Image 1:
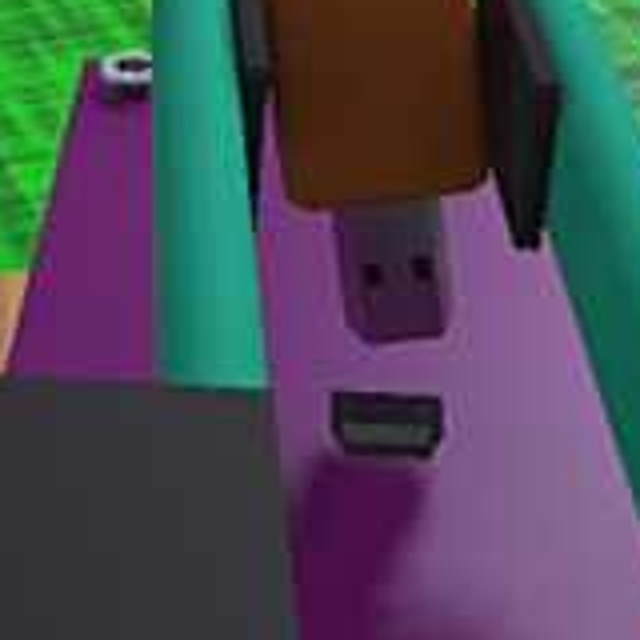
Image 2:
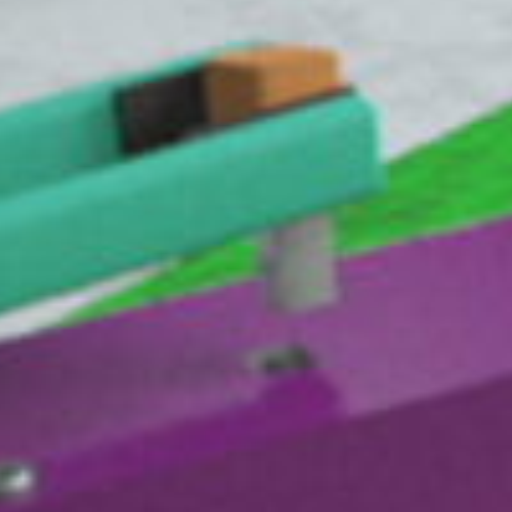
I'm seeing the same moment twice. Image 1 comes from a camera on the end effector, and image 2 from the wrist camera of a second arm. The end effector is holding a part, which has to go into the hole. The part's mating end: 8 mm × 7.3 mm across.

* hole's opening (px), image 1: [386, 424]
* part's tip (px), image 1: [399, 318]
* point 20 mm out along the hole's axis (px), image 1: [392, 177]
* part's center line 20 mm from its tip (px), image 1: [369, 63]
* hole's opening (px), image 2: [279, 359]
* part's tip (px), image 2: [294, 303]
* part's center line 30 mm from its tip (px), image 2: [270, 55]
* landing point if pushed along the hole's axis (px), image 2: [300, 357]
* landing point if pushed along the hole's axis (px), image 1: [397, 404]
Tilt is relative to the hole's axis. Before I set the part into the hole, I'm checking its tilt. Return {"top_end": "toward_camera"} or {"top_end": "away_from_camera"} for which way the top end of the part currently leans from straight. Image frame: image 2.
{"top_end": "away_from_camera"}
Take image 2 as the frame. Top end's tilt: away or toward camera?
away
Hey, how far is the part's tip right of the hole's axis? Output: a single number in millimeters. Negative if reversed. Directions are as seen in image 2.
2.6
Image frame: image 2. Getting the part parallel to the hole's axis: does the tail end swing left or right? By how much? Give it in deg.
left, 0.4 deg
